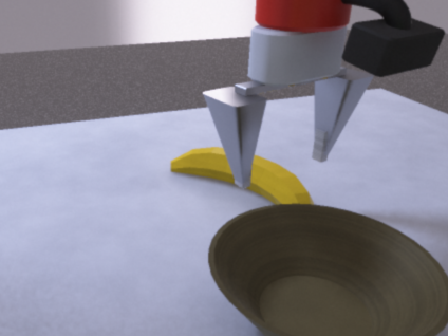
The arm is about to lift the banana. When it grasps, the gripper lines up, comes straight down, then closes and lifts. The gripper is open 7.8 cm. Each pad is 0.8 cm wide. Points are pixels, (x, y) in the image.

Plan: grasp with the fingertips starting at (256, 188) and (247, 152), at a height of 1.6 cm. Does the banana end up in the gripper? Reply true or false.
false
